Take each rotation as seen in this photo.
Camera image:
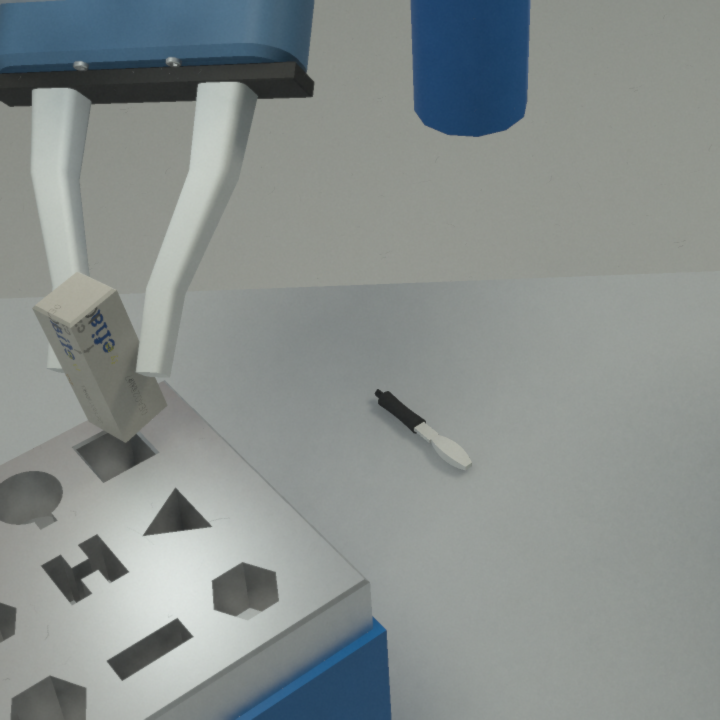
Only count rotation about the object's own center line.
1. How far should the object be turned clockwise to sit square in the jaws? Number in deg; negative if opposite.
-25
